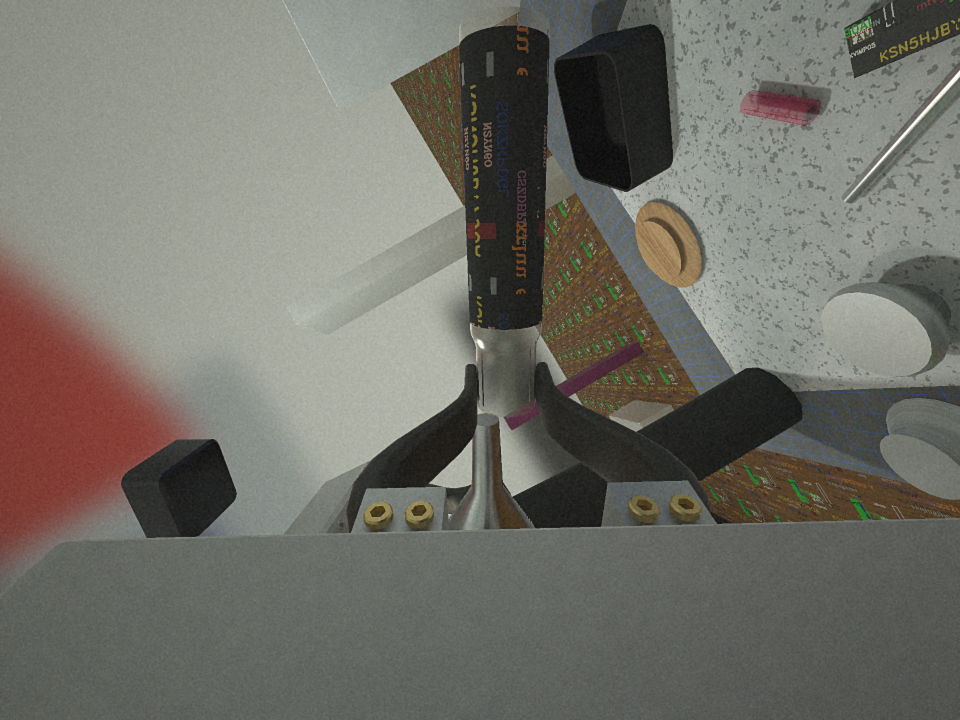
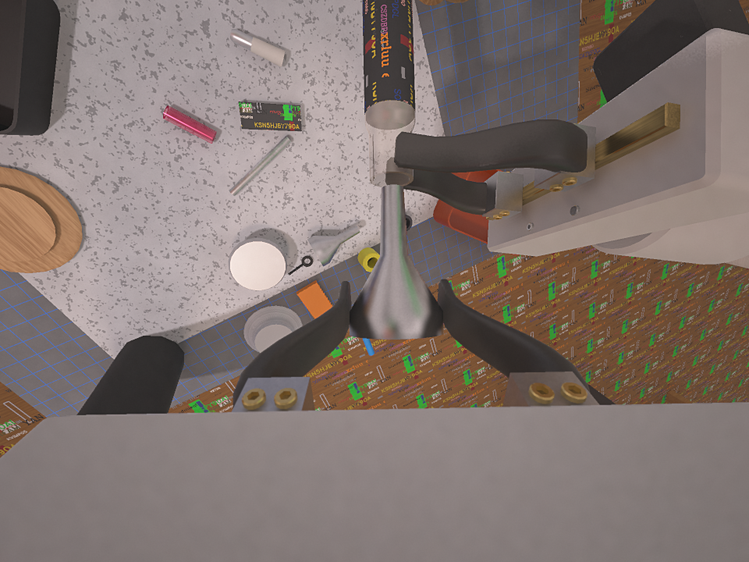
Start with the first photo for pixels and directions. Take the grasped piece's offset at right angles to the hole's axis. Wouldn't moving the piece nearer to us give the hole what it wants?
Yes
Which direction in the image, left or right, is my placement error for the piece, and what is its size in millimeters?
Left, 8.1 mm
